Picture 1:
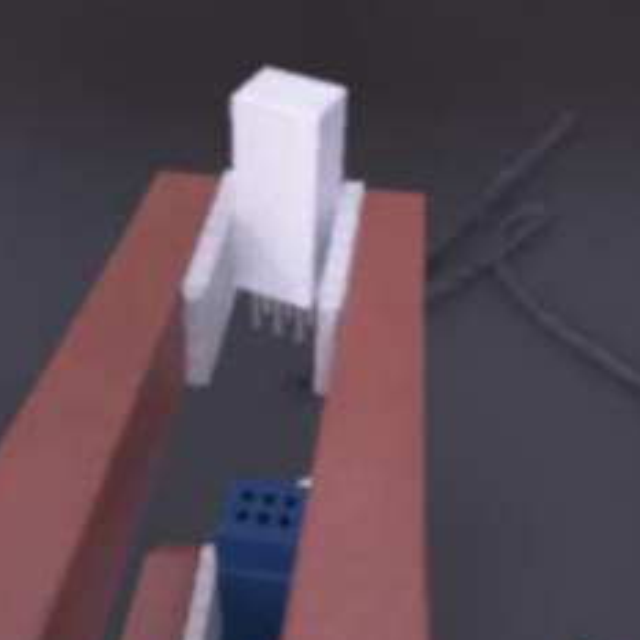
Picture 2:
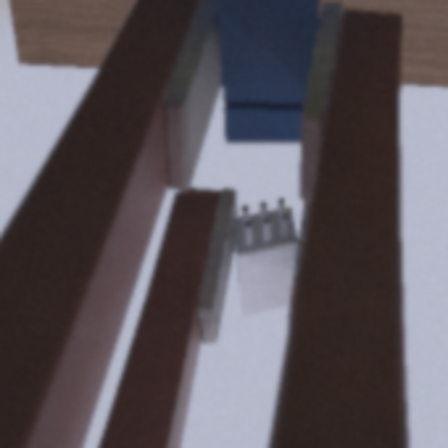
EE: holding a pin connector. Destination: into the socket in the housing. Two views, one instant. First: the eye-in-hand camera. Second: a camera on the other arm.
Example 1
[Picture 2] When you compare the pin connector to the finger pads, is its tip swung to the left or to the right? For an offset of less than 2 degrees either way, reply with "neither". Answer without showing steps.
neither
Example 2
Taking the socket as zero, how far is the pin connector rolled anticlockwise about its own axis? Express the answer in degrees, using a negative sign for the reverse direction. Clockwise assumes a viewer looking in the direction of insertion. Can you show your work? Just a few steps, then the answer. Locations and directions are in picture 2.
Across its tip, its midline runs from (244, 216) to (285, 208)
Matched to the socket, that would run from (243, 212) to (285, 212)
So it's rolled about 13° clockwise
=> -13
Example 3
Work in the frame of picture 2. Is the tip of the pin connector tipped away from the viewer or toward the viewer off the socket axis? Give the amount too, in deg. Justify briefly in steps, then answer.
Tip at (264, 212)
20 mm back along its center line: (266, 270)
If it were straight, that would be at (265, 283)
The difference has a component of 12.7 px away from the viewer
At about 5.97 px/mm, that's 12.7 / 5.97 = 2.1 mm
Its back end leans asin(2.1 / 20) = 6° that way, so its tip points toward the viewer
=> Toward, 6 degrees
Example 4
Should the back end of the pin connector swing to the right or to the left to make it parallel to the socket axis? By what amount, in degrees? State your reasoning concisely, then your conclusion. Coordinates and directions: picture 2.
Tip at (264, 212)
20 mm back along its center line: (266, 270)
If it were straight, that would be at (265, 283)
The difference has a component of 1.1 px to the right
At about 6.61 px/mm, that's 1.1 / 6.61 = 0.2 mm
Its back end leans asin(0.2 / 20) = 1° that way, so its tip points to the left
=> Left, 1 degree
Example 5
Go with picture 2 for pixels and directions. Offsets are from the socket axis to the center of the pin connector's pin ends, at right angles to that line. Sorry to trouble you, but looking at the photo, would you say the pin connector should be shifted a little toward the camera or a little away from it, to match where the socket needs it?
toward
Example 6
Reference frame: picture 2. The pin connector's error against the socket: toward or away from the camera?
Away
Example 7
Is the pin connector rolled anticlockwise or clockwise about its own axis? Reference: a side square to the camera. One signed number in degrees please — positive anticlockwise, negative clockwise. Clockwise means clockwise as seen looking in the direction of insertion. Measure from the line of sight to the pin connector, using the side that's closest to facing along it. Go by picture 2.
-8
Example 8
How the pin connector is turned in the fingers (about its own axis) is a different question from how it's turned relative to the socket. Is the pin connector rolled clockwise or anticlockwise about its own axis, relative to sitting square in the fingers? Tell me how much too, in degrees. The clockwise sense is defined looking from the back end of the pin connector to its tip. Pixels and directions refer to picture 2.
Clockwise, 18 degrees
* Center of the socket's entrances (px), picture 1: (266, 507)
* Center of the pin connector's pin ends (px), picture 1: (284, 323)
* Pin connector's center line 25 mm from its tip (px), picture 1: (289, 123)
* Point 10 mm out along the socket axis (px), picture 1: (265, 455)
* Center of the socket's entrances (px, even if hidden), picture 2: (271, 118)
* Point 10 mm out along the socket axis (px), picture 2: (271, 166)
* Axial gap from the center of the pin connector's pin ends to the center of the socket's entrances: 27.1 mm
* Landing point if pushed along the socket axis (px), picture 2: (263, 91)
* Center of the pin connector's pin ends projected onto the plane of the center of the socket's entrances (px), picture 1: (286, 478)
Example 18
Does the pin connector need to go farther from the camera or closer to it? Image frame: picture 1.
Closer to the camera, by 3.6 mm.
